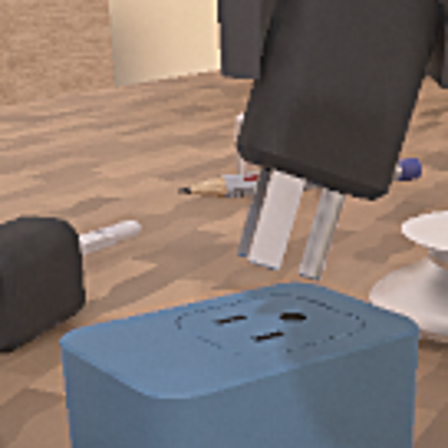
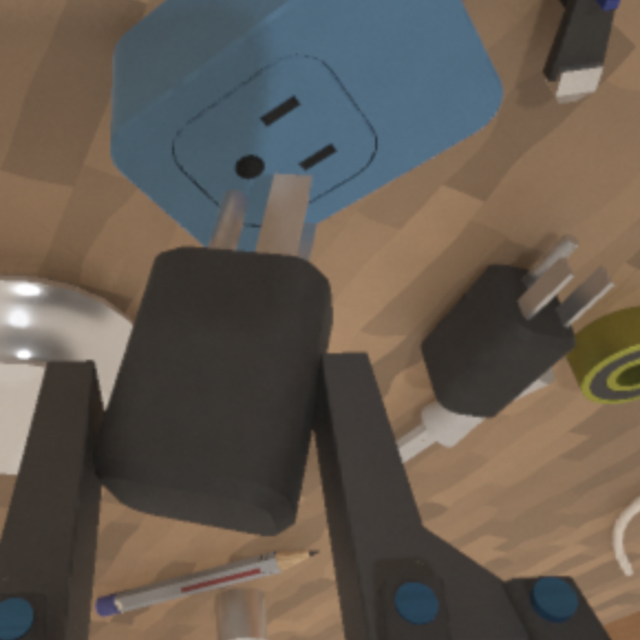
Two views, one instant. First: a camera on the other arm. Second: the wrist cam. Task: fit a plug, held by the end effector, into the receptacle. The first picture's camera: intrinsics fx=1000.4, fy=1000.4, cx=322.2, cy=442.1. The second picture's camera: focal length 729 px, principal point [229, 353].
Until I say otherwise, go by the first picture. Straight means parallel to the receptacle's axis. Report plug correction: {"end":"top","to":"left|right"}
{"end":"top","to":"left"}
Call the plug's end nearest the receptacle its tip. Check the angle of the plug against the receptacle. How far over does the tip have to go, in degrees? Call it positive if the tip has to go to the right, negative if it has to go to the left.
+17°
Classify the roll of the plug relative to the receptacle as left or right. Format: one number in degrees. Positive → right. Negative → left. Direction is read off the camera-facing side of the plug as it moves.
-28
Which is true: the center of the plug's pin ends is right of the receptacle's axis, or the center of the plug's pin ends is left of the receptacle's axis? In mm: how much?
Right, 2.3 mm
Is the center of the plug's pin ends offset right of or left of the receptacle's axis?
Right
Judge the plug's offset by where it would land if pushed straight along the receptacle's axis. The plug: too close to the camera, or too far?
Too far
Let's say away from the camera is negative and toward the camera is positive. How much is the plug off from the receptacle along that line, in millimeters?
-2.5 mm
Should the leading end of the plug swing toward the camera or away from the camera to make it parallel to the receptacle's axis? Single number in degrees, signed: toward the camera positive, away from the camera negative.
-12
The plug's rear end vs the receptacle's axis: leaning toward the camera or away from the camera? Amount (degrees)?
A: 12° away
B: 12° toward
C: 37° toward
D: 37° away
A
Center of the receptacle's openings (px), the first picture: [269, 322]
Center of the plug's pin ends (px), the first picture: [280, 269]
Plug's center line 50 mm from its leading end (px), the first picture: [357, 11]
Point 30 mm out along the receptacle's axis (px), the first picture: [268, 169]
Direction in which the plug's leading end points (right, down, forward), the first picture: [-0.30, 0.93, 0.20]
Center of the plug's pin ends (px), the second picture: [268, 198]
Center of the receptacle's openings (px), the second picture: [275, 150]
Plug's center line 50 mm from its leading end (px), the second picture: [201, 466]
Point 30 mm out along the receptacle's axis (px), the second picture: [298, 269]
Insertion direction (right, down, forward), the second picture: [-0.08, -0.79, 0.61]
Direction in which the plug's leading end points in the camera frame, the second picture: [0.22, -0.88, 0.42]
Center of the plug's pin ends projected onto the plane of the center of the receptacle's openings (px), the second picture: [262, 162]
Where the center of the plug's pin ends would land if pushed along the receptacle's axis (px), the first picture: [281, 318]
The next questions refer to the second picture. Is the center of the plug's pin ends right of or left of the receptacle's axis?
Left
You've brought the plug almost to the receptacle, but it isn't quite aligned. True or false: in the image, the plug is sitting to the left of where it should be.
True
